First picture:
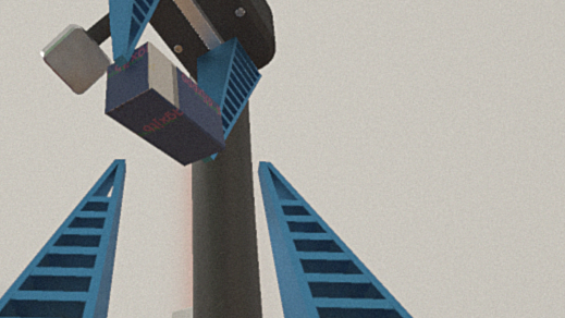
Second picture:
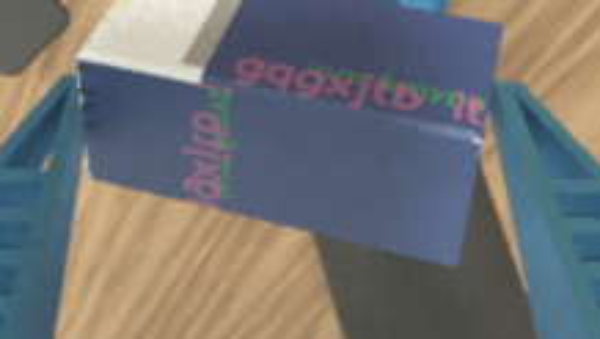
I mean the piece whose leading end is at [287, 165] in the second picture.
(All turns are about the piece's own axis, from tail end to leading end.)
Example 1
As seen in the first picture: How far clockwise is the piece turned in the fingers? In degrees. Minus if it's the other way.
-17

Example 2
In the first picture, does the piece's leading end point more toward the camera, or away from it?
Toward

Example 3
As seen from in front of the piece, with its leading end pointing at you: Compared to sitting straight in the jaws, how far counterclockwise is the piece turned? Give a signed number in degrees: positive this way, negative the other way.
17

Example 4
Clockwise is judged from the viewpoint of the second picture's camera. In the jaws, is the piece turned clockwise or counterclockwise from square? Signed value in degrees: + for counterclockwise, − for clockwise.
-17

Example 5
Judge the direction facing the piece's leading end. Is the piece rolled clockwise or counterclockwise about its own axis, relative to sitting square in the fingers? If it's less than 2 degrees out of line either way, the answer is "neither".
Counterclockwise
